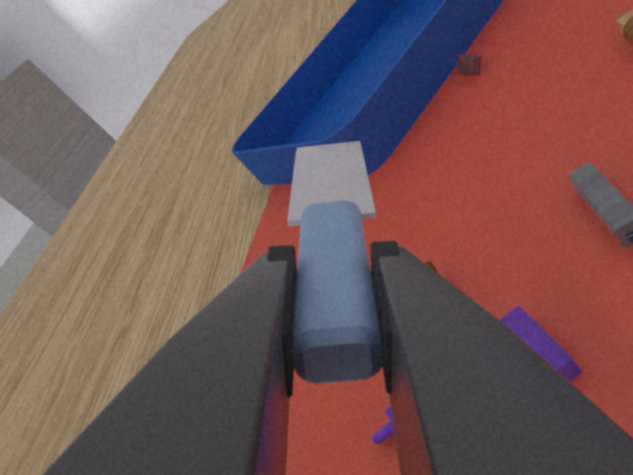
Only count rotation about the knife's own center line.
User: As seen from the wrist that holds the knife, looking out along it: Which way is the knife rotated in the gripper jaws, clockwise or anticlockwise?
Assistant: Anticlockwise
